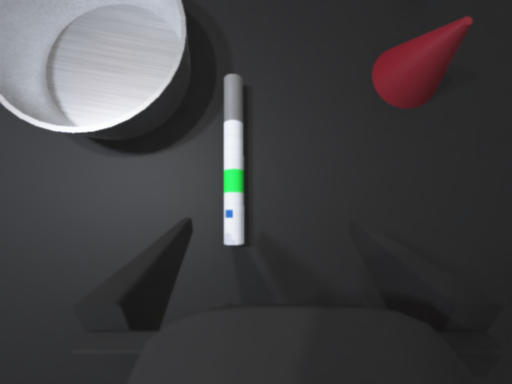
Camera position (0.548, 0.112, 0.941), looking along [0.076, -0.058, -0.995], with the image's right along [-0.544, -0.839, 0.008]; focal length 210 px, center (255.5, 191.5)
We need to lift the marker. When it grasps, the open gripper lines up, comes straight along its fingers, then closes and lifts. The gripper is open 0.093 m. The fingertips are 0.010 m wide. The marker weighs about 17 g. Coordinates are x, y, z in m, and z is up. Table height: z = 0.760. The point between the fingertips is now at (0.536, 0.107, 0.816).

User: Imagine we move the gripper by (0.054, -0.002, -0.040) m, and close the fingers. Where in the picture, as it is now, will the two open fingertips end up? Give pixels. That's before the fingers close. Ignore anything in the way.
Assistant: (174, 162) and (290, 163)

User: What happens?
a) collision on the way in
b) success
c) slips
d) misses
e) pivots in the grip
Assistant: c
